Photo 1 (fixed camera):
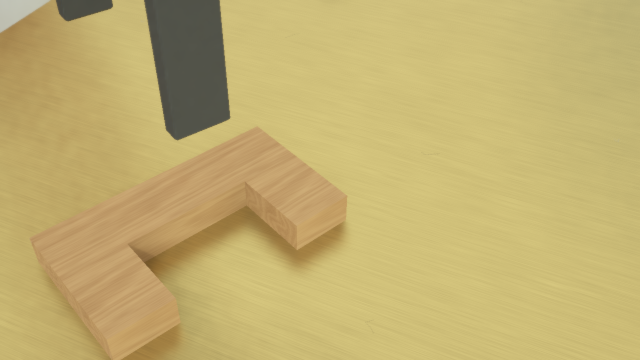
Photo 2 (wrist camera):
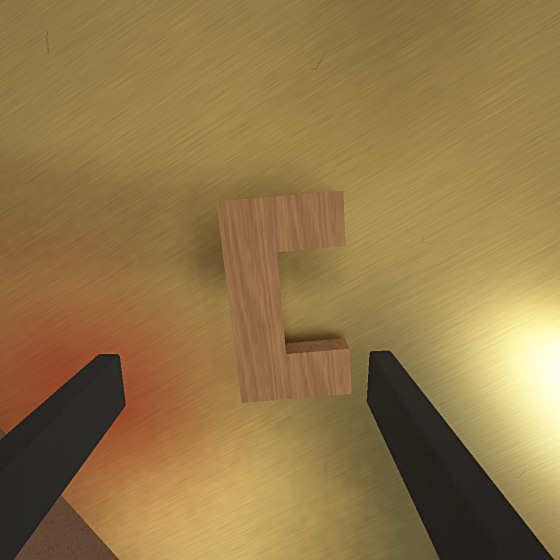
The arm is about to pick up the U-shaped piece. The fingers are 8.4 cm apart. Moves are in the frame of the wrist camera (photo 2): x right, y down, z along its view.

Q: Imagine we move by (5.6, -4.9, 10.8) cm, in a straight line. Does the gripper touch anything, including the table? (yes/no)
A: yes
